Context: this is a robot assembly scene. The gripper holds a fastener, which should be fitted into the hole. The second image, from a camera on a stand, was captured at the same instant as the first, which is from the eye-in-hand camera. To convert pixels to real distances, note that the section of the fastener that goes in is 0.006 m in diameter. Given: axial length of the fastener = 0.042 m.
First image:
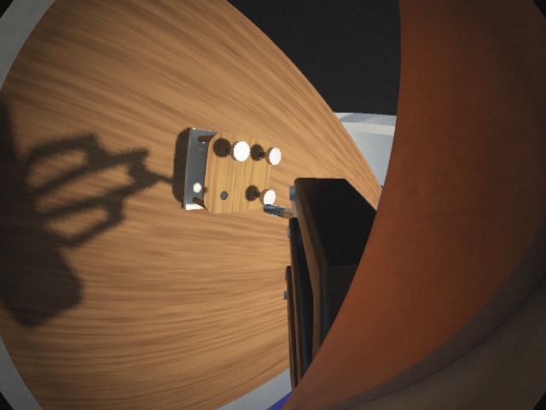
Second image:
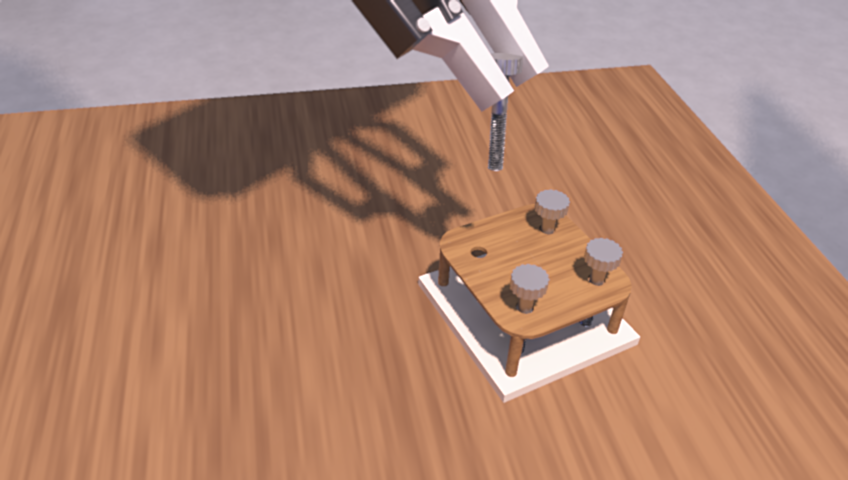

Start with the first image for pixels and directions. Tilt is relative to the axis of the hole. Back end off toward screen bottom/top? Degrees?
Toward screen top, 2°
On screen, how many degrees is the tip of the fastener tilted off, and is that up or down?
2°, down
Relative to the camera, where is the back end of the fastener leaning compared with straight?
Toward the camera
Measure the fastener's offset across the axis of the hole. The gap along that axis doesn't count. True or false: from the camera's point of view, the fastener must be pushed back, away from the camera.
False
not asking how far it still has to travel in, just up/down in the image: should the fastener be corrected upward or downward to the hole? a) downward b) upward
a
